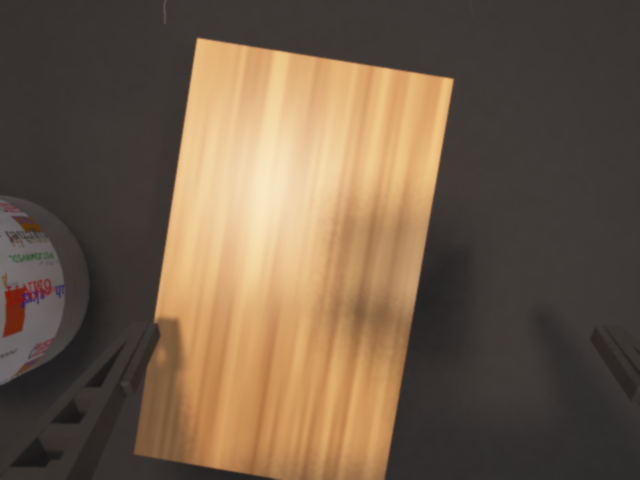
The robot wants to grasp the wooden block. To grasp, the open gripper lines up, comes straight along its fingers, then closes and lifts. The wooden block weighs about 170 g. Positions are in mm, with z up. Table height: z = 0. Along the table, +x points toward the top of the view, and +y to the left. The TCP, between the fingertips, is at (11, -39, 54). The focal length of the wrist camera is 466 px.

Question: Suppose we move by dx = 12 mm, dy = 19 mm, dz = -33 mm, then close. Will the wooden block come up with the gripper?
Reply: Yes.

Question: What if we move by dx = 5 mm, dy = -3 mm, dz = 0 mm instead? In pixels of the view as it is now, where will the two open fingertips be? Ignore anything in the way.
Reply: (170, 304) and (603, 308)

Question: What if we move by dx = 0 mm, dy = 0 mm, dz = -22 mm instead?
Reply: (190, 309) and (543, 312)

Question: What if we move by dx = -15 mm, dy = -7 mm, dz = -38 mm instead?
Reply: (227, 350) and (542, 353)
